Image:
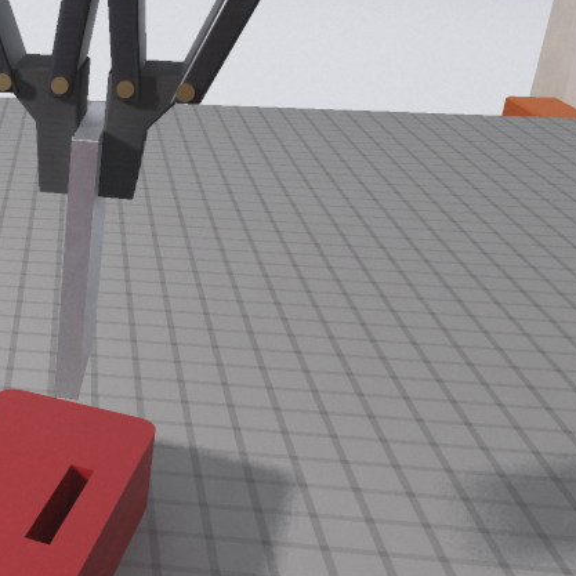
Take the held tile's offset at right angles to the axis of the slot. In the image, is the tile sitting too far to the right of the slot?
Yes

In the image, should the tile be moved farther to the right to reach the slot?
No

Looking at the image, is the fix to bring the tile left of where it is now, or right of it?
The fix is to bring it left.

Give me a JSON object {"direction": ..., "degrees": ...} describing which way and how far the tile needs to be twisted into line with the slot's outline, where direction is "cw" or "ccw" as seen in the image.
{"direction": "cw", "degrees": 11}
